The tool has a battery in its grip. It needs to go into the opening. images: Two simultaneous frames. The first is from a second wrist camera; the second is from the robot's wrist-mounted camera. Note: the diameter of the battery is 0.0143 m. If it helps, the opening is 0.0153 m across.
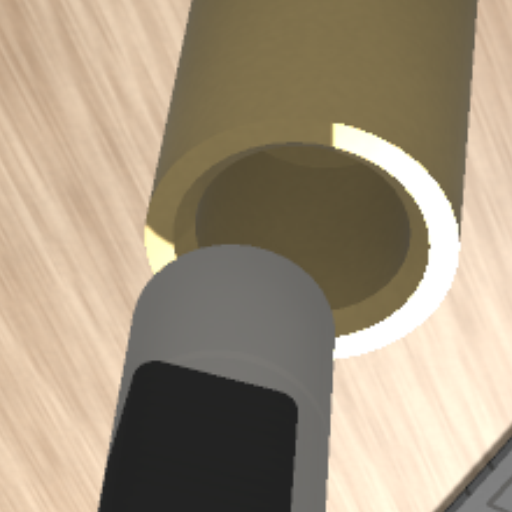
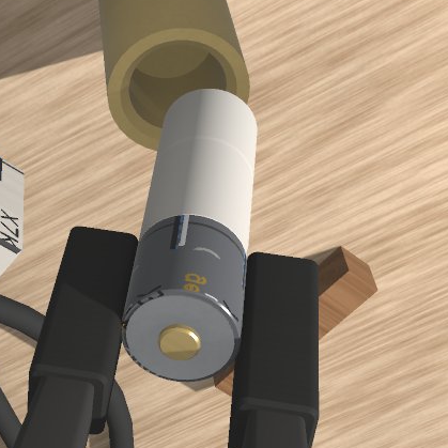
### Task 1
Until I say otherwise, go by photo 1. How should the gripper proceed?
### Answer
Tilt the battery's back end 11° further from the camera, pivoting on its leading end. Shift the battery 3.7 mm to the right and 4.2 mm nearer to the camera. Then guide it straight in.
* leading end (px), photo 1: (233, 329)
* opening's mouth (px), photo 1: (299, 244)
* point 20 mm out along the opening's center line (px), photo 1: (272, 438)
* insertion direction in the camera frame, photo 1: [0.21, -0.69, 0.69]
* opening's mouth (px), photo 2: (178, 92)
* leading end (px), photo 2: (209, 128)
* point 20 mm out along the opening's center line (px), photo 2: (191, 162)
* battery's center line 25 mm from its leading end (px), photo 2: (196, 220)
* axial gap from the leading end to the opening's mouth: 5.3 mm
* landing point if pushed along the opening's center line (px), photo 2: (206, 111)
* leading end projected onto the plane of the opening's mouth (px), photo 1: (241, 281)
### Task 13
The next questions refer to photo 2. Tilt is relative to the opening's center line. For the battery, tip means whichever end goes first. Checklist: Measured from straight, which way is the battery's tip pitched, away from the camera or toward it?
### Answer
The tip is pitched 3° away from the camera.
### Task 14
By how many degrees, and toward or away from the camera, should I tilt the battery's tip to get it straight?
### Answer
3 degrees, toward the camera.
